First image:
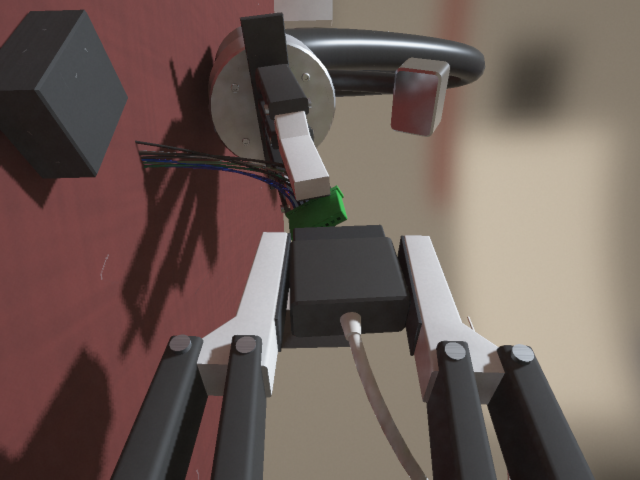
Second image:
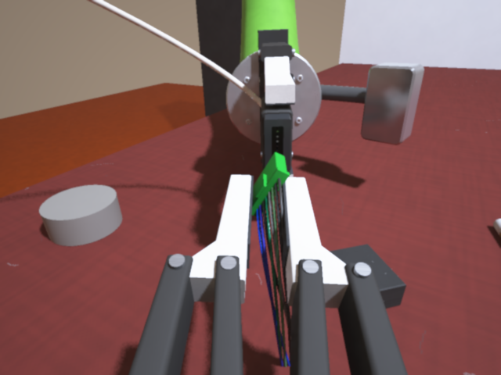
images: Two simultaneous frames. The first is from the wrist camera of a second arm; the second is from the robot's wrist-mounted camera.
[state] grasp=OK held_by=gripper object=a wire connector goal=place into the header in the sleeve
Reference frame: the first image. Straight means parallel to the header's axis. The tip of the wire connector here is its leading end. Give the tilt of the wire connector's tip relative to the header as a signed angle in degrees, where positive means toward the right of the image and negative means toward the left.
+2°
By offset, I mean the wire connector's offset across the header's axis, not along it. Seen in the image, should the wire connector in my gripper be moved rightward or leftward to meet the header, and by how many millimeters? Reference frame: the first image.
Rightward, 6.2 mm
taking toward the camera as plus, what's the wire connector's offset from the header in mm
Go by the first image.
-4.6 mm
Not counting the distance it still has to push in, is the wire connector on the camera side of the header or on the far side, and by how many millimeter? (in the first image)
On the far side, 4.6 mm.
